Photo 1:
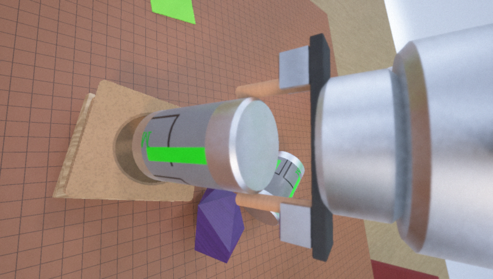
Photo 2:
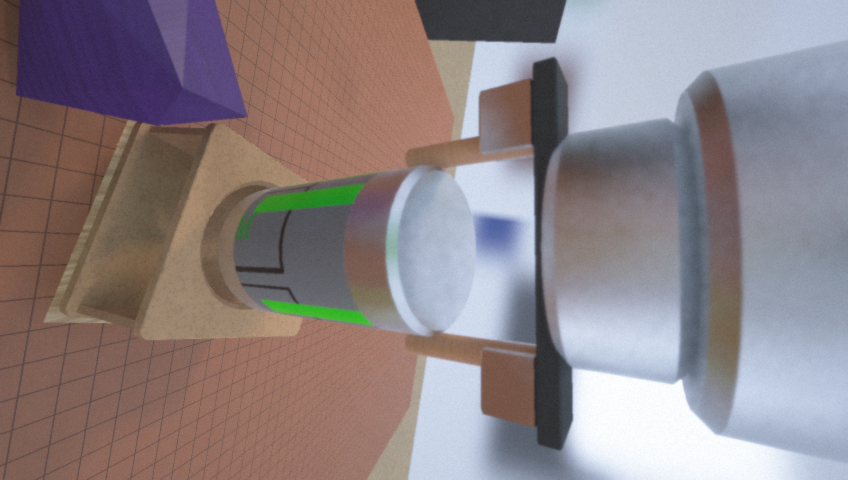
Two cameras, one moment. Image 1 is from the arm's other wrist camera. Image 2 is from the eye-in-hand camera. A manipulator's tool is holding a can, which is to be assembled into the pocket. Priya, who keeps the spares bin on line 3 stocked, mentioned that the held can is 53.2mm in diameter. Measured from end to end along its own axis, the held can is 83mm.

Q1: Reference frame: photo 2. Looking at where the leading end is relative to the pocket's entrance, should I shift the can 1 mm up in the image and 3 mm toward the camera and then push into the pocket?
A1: Not yet. That move goes the wrong way. Swing the can's tail end 6 deg down in the image and 15 deg away from the camera, pivoting on its leading end. Shift the can 1 mm up in the image and 3 mm away from the camera. Then slide it straight in.
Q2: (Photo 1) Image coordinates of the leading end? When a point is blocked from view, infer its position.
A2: x=165, y=145
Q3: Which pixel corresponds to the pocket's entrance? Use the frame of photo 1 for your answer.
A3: x=156, y=148
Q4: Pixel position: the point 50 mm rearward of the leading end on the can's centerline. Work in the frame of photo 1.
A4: x=215, y=145
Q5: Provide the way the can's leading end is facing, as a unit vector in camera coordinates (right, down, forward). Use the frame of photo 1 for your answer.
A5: [-0.85, 0.02, 0.52]
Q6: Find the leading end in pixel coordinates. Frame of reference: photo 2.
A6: x=278, y=250
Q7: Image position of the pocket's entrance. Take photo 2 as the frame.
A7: x=260, y=245
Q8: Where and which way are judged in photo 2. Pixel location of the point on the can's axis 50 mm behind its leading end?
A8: x=364, y=250
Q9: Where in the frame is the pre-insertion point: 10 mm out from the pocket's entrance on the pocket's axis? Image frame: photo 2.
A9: x=278, y=248
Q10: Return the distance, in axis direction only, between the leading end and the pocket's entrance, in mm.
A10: 13 mm
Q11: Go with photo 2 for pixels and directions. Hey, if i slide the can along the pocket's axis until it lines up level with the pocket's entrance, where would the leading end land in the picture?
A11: x=255, y=246
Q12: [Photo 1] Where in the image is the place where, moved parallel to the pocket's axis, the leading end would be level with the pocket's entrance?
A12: x=159, y=147
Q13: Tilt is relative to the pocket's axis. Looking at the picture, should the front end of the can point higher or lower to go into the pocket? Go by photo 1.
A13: lower
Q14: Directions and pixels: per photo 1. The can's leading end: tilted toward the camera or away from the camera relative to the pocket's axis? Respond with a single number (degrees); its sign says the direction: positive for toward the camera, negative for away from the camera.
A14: +11
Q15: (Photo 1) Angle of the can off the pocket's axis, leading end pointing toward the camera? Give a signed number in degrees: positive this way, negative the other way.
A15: +11
